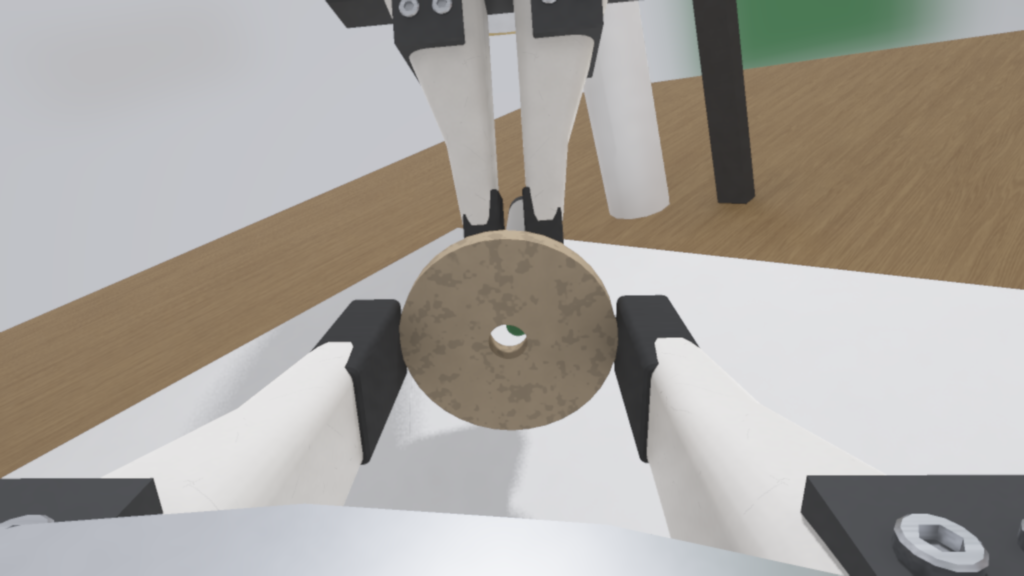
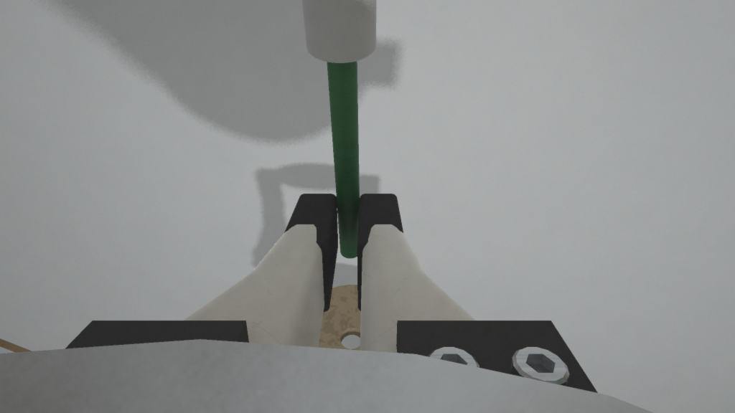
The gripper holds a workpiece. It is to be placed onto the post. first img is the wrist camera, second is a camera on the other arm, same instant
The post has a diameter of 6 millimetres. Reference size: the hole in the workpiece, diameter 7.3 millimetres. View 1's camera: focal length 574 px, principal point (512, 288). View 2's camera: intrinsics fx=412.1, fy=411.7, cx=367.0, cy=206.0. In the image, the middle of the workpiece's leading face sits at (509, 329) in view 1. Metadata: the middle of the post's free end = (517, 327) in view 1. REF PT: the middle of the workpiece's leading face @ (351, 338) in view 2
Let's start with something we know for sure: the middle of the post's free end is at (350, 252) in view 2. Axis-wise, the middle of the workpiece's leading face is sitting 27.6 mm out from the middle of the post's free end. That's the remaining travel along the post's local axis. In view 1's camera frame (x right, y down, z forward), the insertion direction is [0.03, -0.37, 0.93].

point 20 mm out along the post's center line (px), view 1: (515, 366)
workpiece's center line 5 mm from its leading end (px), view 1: (507, 342)
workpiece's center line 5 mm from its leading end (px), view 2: (351, 345)
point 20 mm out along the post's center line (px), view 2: (352, 291)
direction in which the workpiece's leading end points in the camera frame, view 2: [0.01, -0.69, -0.72]
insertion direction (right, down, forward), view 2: [0.00, -0.72, -0.69]
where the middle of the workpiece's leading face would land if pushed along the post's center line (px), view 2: (349, 287)
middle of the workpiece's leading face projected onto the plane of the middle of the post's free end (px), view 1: (513, 279)
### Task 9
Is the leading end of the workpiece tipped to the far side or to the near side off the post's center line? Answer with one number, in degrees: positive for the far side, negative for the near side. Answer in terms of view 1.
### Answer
-3
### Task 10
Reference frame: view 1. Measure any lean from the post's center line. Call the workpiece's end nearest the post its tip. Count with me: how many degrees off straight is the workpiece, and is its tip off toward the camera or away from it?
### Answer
3 degrees, toward the camera.
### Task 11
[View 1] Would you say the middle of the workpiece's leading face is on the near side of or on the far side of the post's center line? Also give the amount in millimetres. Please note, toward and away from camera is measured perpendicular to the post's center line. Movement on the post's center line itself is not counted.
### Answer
near side, 12.5 mm
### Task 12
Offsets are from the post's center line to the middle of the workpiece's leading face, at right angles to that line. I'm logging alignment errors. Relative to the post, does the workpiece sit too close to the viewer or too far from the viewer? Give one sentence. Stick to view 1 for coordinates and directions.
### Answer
It sits too close to the viewer.
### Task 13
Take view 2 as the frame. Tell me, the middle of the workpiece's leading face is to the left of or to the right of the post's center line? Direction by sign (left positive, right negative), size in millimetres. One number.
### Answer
0.9
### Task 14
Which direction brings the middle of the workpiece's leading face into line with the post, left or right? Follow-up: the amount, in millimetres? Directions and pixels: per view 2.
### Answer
right, 0.9 mm
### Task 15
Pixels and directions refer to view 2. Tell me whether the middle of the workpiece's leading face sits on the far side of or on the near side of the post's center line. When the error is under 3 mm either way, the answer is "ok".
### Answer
near side
